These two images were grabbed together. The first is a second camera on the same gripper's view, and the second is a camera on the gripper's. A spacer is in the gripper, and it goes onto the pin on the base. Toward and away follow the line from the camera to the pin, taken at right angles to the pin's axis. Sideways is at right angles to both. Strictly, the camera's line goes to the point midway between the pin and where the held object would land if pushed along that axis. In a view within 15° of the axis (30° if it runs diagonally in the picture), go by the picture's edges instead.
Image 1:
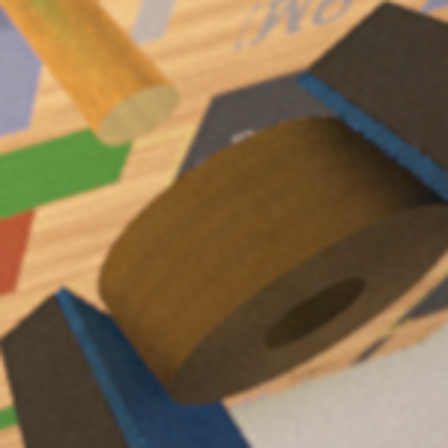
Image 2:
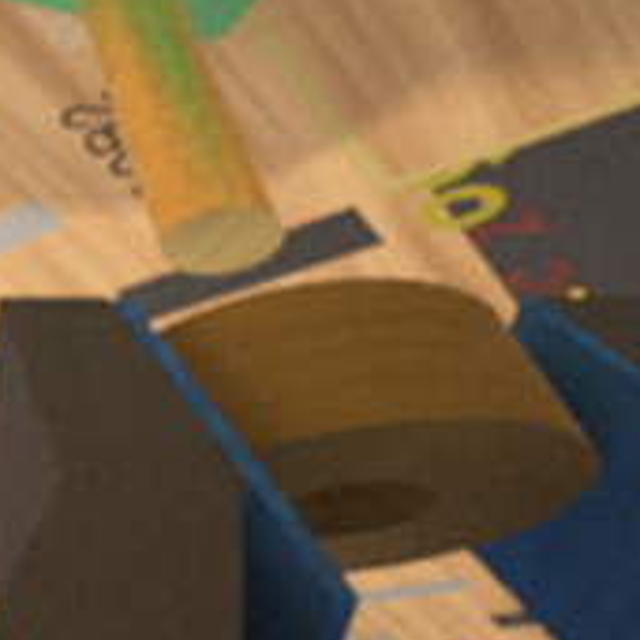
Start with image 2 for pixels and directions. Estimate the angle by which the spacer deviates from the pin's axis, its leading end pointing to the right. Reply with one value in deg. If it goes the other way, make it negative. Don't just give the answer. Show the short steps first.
Leading end at [284, 378]
10 mm back along its center line: [349, 510]
If it were straight, that would be at [337, 509]
The difference has a component of 11.6 px to the right
At about 16.48 px/mm, that's 11.6 / 16.48 = 0.7 mm
Its tail end leans asin(0.7 / 10) = 4° that way, so its leading end points to the left
=> -4

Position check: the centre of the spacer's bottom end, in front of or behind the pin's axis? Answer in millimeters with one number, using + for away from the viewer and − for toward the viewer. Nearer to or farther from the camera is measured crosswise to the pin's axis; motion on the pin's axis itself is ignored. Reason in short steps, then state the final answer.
Image 2: leading end at [284, 378], pin at [220, 241]
Image 1: leading end at [223, 219], pin at [138, 116]
Let g be the gap along the axis, d the offset away from image 2's camera, and s the offset to the right in image 2
s ≈ 0.7 mm
In image 2 it looks 11.0 mm out along the axis: 0.83 g + 0.56 d = 11.0
In image 1 it looks 0.1 mm across the axis (right is positive): 0.69 d + 0.72 s = 0.1
Solving: g = 13.6 mm, d = -0.6 mm
=> -0.6

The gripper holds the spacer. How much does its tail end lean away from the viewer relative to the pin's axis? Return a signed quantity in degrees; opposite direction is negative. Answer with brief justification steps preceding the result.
Leading end at [284, 378]
10 mm back along its center line: [349, 510]
If it were straight, that would be at [337, 509]
The difference has a component of 3.0 px away from the viewer
At about 5.89 px/mm, that's 3.0 / 5.89 = 0.5 mm
Its tail end leans asin(0.5 / 10) = 3° that way, so its leading end points toward the viewer
=> 3
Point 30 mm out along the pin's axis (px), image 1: [366, 396]
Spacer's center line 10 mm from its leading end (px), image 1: [313, 313]
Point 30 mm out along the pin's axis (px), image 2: [364, 611]
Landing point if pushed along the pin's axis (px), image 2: [228, 235]
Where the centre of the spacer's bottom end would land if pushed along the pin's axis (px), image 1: [136, 112]
